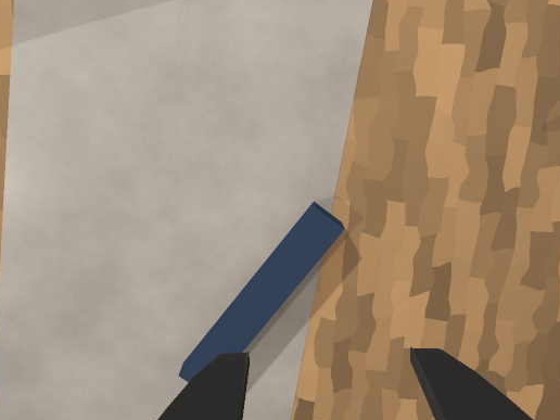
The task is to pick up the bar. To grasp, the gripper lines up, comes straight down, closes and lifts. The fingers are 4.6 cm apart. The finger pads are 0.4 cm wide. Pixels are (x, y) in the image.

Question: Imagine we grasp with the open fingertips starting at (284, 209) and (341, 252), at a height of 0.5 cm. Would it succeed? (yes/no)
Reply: yes
